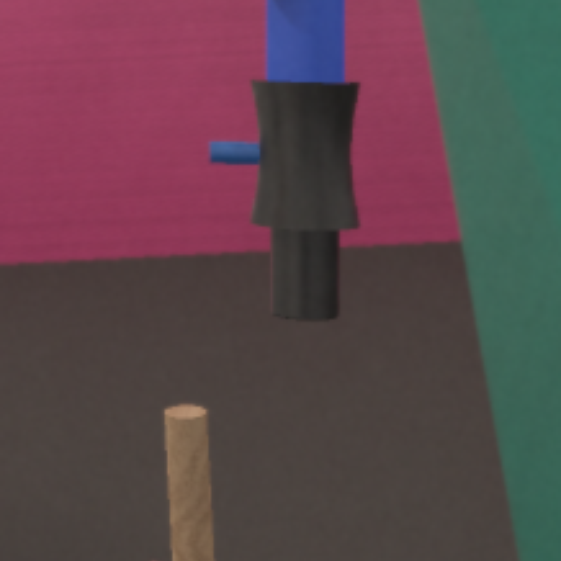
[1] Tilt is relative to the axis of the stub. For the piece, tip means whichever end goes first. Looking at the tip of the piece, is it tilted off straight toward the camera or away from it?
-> Toward

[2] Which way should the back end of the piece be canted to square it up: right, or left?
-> It should be canted left.

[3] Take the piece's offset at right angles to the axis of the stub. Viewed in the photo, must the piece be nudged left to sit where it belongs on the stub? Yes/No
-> Yes
